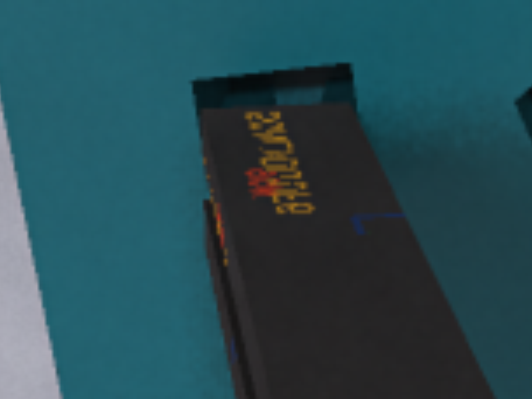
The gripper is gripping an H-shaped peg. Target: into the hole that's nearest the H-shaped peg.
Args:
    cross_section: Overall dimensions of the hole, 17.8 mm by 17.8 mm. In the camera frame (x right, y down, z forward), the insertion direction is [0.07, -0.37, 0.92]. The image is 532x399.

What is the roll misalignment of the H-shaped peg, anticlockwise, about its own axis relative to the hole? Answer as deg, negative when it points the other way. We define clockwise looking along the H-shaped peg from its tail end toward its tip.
-7
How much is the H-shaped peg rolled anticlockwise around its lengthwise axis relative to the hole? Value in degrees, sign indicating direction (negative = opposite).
-7
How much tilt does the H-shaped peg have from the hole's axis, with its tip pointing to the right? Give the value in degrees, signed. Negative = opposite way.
-13
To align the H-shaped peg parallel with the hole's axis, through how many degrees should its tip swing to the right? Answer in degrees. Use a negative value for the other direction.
13
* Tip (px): (276, 176)
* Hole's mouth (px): (282, 149)
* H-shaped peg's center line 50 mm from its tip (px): (348, 391)
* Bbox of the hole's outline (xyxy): [193, 64, 368, 230]
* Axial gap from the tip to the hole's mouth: 10 mm
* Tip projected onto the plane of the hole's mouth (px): (284, 150)
